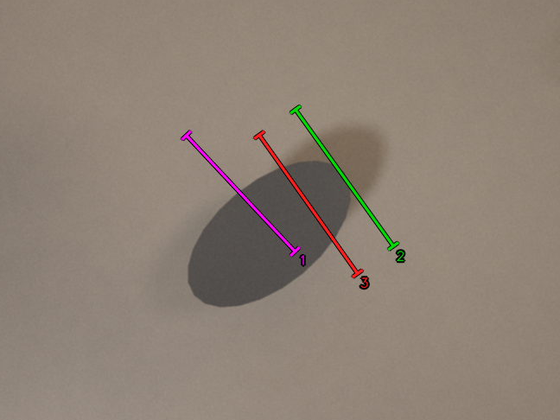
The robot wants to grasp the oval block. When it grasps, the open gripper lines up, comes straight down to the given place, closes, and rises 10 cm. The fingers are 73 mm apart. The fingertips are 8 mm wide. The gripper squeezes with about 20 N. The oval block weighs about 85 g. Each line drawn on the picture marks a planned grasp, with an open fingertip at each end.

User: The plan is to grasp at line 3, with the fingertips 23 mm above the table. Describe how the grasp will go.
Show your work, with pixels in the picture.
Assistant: Open fingertips: (259, 135) and (357, 273)
Way in: clear.
The fingers overlap it by 19 mm from their tips.
Width at the pads: 35 mm
Once gripped, the pads press on it about 15° from head-on.
Weight: about 85 g
Center of mass: (269, 234), 21 mm horizontally from the middle of where it's gripped
The pads can hold that.
Answer: It's held firmly, and lifts cleanly.
